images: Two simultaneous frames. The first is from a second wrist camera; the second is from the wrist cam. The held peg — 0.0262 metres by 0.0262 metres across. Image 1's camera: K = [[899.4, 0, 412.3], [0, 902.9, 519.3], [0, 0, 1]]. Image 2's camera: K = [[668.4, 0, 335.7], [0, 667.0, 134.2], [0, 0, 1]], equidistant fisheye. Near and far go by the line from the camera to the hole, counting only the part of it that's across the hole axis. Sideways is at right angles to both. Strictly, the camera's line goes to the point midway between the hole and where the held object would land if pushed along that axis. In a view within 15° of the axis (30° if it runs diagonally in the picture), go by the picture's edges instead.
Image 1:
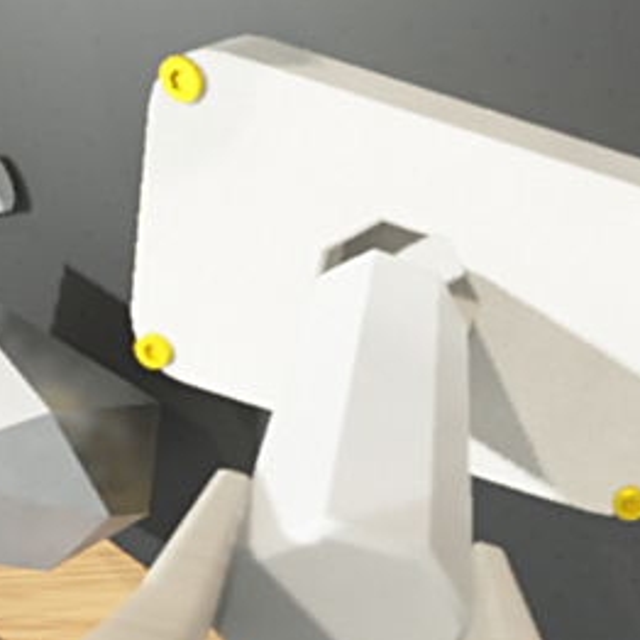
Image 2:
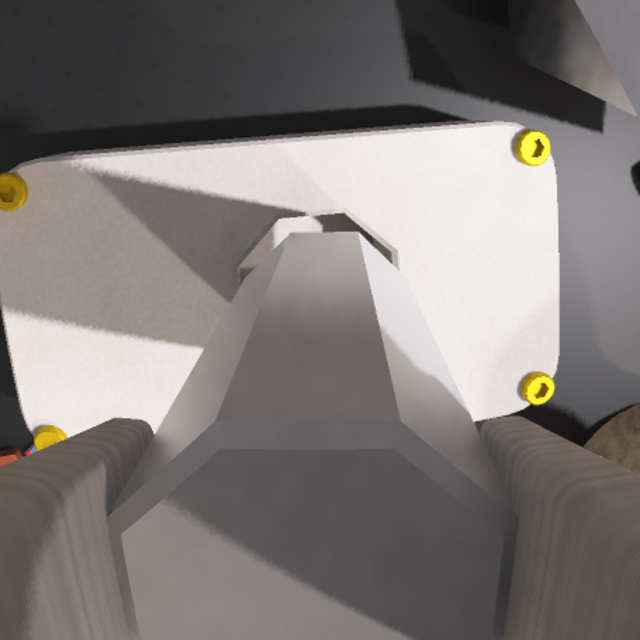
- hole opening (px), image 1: (393, 307)
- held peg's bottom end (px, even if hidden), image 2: (325, 308)

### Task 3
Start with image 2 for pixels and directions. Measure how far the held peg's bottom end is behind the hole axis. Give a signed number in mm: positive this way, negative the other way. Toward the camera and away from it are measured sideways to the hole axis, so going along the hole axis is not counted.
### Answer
0
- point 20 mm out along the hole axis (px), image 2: (334, 326)
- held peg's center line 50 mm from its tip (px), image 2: (319, 447)

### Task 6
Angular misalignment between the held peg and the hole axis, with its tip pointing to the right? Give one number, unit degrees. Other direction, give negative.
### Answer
7

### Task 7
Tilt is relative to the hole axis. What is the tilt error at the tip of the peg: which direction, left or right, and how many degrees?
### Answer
Right, 7°
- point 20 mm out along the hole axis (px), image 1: (371, 352)
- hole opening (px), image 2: (318, 292)
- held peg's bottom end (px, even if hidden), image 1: (383, 329)

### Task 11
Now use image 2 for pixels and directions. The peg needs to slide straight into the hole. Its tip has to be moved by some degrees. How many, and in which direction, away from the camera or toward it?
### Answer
4 degrees, toward the camera.

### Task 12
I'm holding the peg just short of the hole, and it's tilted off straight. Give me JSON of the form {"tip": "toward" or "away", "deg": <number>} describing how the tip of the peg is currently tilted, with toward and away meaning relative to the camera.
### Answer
{"tip": "away", "deg": 4}
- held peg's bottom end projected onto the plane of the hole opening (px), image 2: (318, 292)
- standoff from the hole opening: 10 mm
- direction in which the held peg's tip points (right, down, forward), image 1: [0.04, -0.60, 0.80]
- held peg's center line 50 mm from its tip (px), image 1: (358, 502)
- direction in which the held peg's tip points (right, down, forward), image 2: [0.00, -0.01, 1.00]
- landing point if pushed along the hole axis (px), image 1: (394, 308)
